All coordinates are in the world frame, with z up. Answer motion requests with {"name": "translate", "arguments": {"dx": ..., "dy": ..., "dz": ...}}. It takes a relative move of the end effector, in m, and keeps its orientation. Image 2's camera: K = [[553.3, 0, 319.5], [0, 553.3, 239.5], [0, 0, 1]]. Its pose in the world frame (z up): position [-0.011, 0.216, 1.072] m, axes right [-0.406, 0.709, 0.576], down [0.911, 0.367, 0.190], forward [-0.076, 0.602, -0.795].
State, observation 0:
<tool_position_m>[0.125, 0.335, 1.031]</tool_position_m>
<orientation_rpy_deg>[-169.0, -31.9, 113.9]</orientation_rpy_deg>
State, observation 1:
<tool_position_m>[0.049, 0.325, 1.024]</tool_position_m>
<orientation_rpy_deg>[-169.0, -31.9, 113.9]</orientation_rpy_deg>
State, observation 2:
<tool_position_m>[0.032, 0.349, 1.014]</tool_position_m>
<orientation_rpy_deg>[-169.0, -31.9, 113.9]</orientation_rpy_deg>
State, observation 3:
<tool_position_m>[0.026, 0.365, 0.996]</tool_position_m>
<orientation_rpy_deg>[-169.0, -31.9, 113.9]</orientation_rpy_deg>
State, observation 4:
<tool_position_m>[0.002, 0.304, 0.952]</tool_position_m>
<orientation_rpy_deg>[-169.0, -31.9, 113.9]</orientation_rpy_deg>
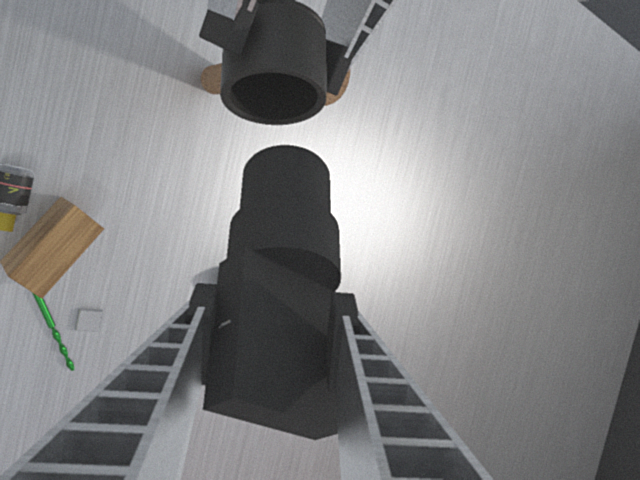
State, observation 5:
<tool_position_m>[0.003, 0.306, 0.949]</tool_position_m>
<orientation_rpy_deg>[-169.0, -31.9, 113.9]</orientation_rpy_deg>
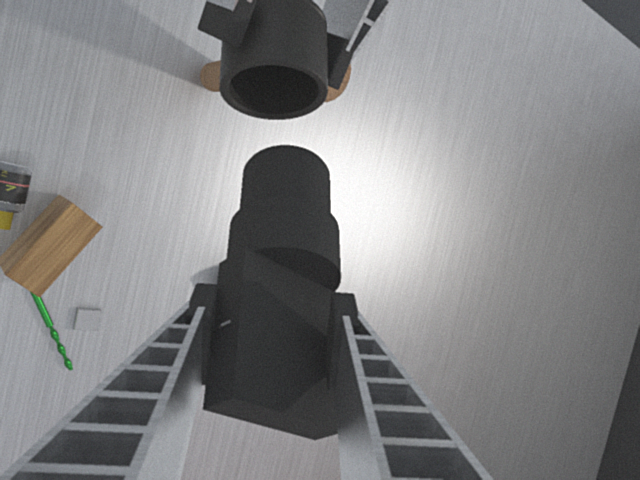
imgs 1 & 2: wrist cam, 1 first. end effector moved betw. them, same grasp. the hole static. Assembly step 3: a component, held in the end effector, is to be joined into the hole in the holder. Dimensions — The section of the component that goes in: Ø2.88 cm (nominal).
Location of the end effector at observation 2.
[0.032, 0.349, 1.014]
